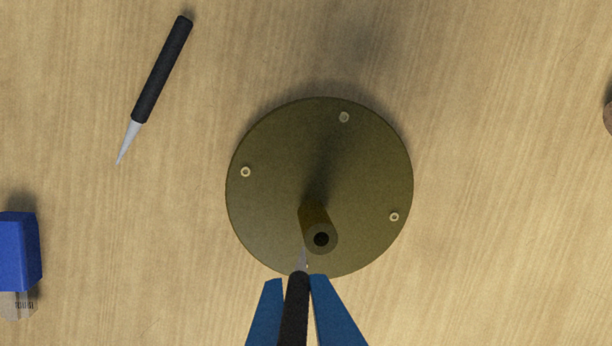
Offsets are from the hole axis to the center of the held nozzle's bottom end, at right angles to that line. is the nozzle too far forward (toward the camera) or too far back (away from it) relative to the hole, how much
too far forward, 3 mm
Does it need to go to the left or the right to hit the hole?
right
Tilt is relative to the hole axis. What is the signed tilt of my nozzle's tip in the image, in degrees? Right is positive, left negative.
9°
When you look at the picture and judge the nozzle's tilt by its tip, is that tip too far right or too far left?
The tip is too far right.
